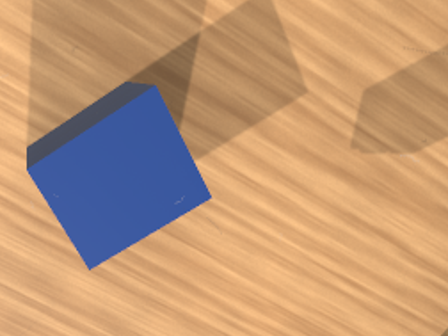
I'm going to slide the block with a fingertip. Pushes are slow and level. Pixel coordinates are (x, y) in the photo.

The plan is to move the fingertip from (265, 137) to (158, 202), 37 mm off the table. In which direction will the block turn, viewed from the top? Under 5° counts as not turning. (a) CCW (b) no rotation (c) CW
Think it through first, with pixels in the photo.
In the photo, it goes mostly left.
The center of mass is at (108, 169). Projected to the push's height, it's at (112, 174).
The push's line passes below the center of mass.
Pushing left, below the center of mass, turns it clockwise.
Answer: c
